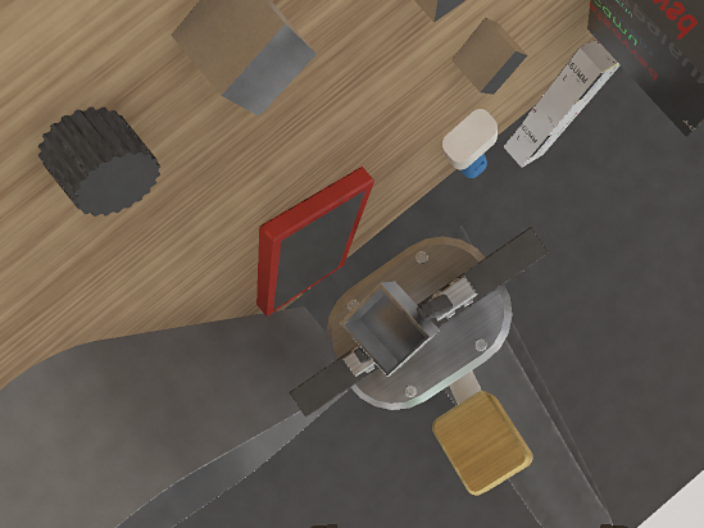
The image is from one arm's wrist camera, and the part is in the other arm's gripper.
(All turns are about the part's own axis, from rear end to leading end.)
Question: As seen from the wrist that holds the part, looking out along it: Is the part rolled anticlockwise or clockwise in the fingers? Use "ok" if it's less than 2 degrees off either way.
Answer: clockwise
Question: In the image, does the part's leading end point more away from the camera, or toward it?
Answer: toward
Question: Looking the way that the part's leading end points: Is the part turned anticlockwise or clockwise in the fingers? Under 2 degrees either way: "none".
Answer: clockwise
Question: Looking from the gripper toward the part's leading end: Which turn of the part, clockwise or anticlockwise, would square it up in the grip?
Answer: anticlockwise
